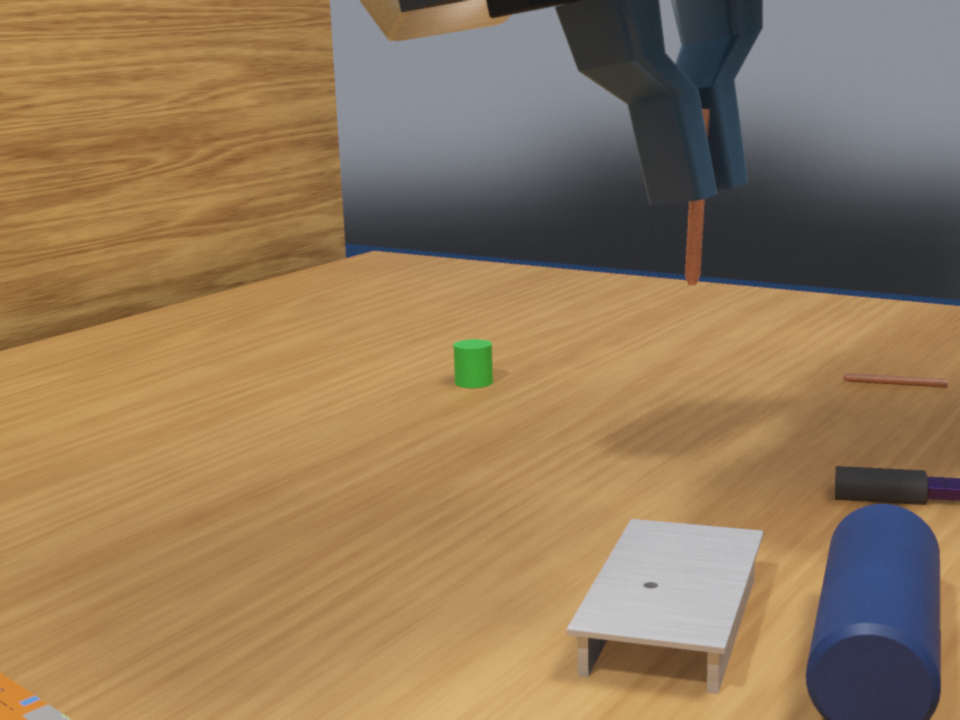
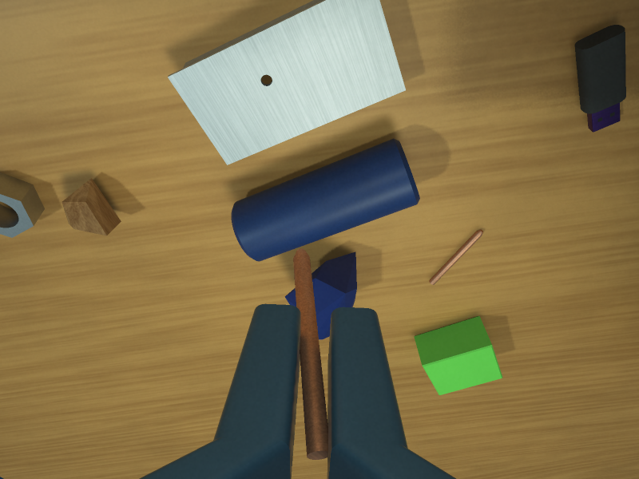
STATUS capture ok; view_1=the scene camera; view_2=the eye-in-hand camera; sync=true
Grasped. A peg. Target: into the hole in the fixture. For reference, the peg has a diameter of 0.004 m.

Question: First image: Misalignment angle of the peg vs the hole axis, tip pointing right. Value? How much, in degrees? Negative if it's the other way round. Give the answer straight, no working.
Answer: -3
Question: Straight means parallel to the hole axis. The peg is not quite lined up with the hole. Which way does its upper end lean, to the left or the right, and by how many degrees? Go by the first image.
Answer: To the right, 3°
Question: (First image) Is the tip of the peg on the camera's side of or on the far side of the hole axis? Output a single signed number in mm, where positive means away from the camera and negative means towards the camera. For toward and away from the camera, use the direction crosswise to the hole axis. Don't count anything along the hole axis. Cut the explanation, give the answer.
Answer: 4.1
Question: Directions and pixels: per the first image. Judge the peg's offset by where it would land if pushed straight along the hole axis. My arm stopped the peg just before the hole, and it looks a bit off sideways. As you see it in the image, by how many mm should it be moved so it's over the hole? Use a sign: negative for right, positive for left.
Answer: +11.2 mm
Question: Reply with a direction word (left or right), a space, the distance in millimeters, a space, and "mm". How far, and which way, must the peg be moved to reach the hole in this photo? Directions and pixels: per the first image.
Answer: left 11.2 mm
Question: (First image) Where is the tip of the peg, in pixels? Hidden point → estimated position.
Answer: (692, 284)
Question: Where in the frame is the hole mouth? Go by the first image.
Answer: (650, 585)
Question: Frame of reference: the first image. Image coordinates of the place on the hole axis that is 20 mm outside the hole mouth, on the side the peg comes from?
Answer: (650, 520)
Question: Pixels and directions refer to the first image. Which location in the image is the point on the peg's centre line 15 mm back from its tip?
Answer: (695, 230)
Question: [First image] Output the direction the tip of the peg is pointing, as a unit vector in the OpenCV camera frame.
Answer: [-0.01, 0.96, 0.27]
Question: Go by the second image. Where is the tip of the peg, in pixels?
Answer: (300, 251)
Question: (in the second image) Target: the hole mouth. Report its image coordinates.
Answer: (266, 80)
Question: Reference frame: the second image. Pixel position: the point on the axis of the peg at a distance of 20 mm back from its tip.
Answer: (306, 319)
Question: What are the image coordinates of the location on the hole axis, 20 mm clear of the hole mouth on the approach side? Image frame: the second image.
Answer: (265, 103)
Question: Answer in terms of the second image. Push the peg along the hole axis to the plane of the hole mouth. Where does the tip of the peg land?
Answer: (292, 97)
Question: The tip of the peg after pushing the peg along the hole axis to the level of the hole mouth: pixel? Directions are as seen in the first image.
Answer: (689, 580)
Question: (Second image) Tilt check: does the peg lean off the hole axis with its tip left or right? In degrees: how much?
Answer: 2° left
